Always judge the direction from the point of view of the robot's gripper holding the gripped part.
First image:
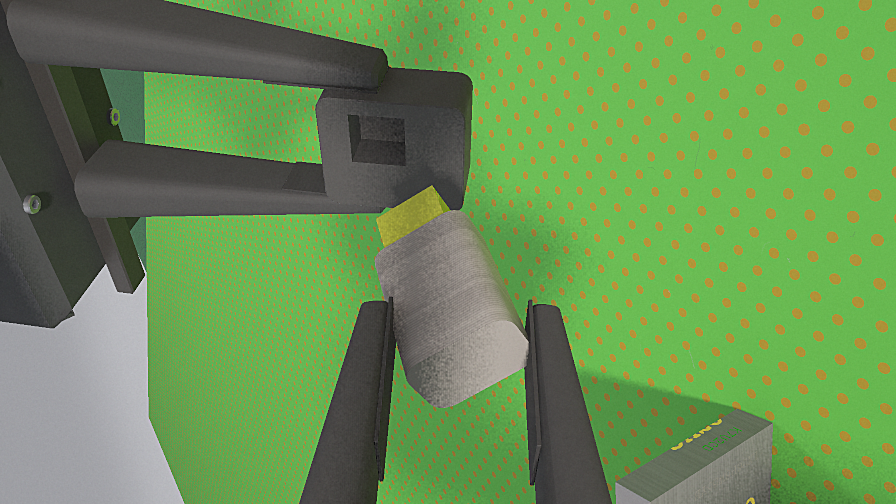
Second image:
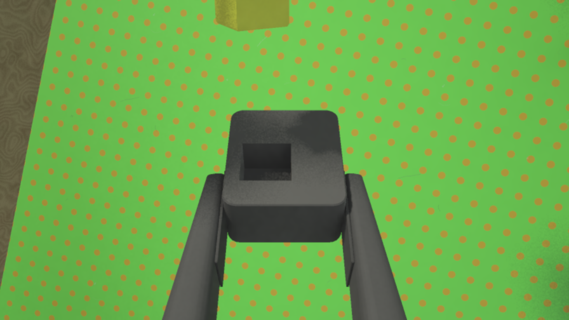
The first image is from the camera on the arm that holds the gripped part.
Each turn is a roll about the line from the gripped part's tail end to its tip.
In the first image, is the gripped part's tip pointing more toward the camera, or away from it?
Away
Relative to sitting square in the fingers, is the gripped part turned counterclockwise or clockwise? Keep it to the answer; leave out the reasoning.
Counterclockwise
